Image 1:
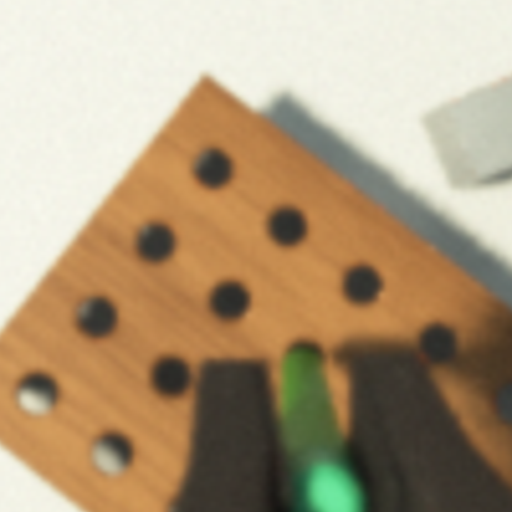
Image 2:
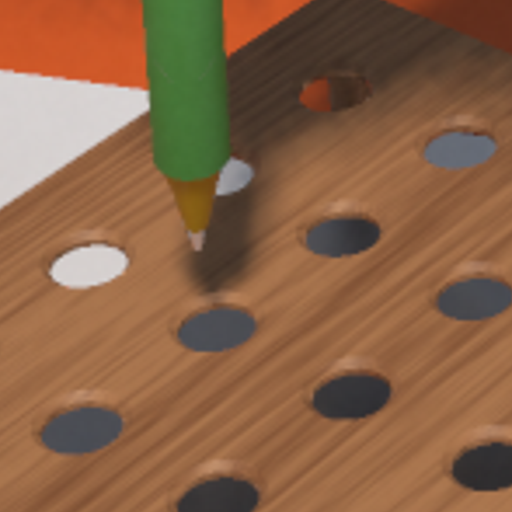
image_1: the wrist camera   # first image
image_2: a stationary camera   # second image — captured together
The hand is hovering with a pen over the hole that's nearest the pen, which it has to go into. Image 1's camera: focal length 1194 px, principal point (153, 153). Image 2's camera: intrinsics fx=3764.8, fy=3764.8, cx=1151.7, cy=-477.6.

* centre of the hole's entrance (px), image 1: (306, 360)
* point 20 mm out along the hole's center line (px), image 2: (199, 174)
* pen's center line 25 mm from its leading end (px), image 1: (303, 379)
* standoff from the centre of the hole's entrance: 12.3 mm
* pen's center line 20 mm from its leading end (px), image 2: (189, 109)
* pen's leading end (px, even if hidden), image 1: (301, 361)
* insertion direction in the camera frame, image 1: [-0.01, 0.10, 0.99]
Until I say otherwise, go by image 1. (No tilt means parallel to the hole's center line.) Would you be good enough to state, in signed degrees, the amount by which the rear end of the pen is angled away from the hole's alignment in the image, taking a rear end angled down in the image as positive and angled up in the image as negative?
+3°
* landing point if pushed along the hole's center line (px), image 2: (208, 338)
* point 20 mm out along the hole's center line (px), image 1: (320, 367)
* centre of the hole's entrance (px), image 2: (216, 321)
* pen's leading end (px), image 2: (197, 248)
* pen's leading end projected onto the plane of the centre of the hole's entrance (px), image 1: (293, 357)
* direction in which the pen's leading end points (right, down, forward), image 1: [0.10, 0.05, 0.99]
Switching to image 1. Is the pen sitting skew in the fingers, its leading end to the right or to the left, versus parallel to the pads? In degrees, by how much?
7° right
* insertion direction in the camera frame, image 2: [-0.02, 0.89, 0.46]
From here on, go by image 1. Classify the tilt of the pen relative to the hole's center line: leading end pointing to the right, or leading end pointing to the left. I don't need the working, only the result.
right
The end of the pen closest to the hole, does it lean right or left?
It leans right.
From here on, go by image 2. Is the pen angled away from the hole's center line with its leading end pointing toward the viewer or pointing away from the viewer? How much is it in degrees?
7° away
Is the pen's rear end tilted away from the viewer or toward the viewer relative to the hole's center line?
toward
